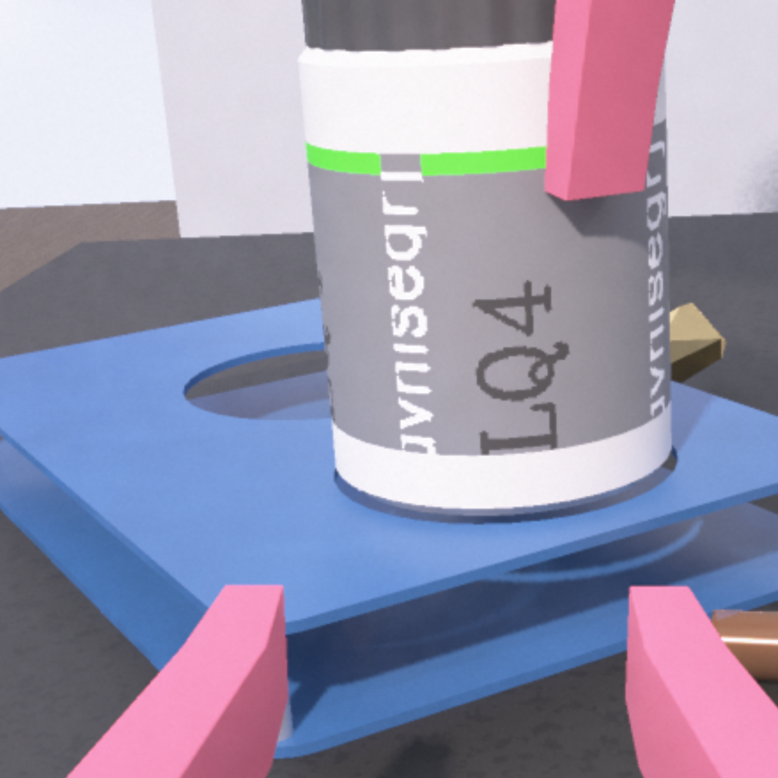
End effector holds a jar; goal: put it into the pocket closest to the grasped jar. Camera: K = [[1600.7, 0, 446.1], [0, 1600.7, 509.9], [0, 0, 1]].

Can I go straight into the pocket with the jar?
Yes. It's lined up and straight, so slide it straight in.
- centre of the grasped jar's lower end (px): [503, 459]
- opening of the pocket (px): [504, 461]
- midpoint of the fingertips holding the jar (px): [487, 144]
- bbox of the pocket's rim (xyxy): [334, 410, 677, 524]
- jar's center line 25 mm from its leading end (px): [495, 322]
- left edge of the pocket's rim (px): [334, 471]
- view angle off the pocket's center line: 71 degrees
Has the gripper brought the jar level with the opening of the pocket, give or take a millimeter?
yes
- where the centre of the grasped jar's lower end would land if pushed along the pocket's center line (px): [503, 460]
